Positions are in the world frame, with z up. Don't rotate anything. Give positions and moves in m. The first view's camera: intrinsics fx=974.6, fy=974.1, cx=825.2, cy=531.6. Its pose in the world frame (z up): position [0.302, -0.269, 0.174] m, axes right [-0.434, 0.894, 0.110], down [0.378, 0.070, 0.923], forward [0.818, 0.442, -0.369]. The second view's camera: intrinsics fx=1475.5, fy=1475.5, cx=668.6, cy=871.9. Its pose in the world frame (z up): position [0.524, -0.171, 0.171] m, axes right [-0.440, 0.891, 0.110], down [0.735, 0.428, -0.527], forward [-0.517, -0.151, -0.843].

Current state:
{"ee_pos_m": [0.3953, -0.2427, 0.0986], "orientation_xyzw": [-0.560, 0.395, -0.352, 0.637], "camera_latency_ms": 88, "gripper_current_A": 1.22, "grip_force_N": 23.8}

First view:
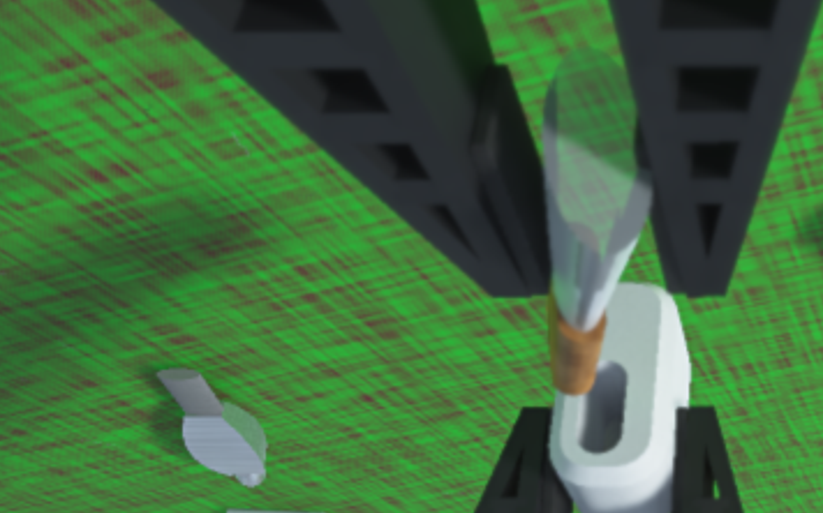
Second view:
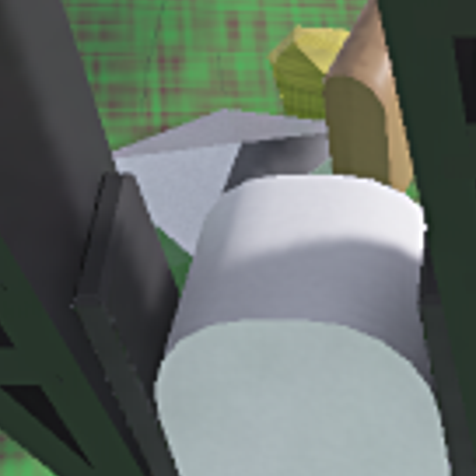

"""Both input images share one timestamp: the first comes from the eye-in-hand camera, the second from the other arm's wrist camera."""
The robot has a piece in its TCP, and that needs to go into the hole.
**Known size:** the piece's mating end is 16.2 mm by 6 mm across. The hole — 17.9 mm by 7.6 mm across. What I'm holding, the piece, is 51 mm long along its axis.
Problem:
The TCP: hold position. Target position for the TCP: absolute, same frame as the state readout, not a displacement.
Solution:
[0.3953, -0.2427, 0.0986]
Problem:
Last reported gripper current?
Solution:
1.22 A
